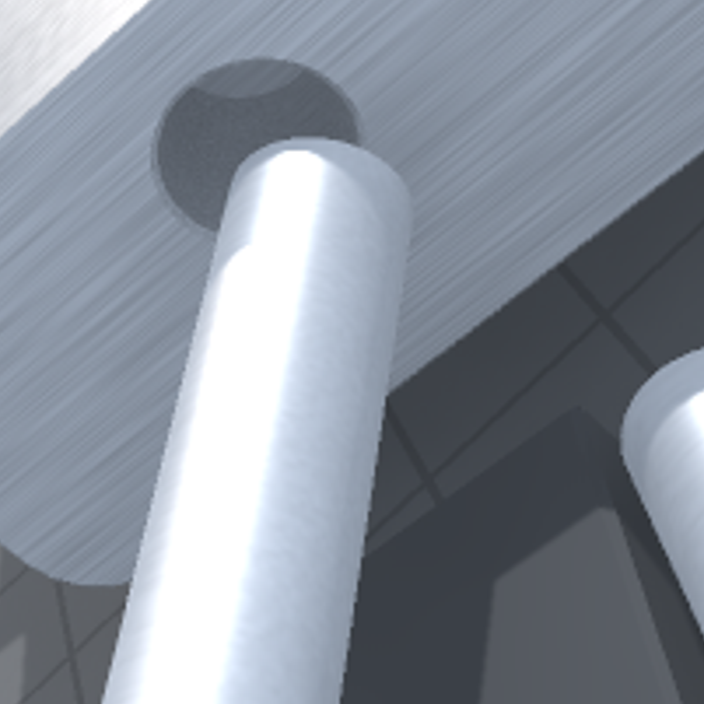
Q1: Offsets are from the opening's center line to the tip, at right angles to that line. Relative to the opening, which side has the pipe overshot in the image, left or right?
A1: Right
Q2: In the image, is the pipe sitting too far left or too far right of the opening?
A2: Right
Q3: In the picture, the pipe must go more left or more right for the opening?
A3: More left
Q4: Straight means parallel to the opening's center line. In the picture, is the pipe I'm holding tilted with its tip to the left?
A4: No
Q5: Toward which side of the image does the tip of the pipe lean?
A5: Right
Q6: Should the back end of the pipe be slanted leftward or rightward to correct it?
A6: It should be slanted rightward.
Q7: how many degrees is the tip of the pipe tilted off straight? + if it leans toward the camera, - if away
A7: +14°
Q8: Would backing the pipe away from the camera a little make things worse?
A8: Yes
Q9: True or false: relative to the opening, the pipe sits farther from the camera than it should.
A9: True
